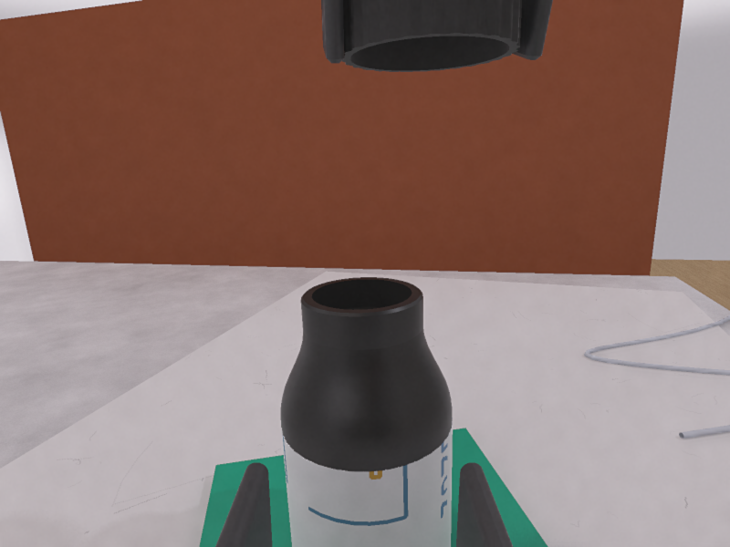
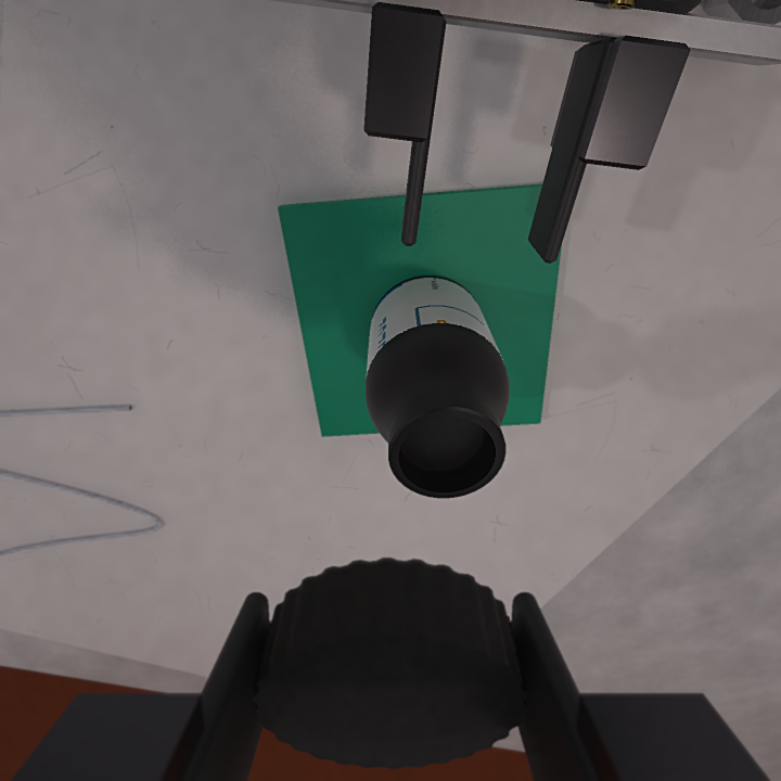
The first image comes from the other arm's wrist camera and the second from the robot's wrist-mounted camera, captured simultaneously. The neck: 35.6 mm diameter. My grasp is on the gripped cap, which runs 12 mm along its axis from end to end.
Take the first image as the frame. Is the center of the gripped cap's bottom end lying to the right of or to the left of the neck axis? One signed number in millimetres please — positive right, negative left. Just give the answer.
18.6

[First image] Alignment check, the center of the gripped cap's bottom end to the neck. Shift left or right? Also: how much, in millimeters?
Left, 18.6 mm
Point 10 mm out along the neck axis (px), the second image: (450, 480)
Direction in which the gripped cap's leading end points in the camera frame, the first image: [0.04, 0.97, 0.24]
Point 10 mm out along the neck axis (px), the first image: (360, 259)
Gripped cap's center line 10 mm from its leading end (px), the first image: (427, 9)
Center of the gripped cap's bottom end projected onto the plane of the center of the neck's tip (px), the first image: (428, 300)
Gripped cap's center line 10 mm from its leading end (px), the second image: (390, 699)
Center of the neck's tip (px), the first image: (361, 292)
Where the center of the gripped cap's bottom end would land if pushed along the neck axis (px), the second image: (390, 427)
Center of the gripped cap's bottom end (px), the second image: (390, 636)

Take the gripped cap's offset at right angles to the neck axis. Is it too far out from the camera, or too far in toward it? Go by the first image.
Too far in toward the camera, 8.0 mm.

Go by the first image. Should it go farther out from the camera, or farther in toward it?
Farther out from the camera, 8.0 mm.
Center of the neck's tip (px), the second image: (447, 457)

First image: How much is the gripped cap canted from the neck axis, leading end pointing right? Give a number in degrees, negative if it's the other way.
0
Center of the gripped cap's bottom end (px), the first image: (427, 56)
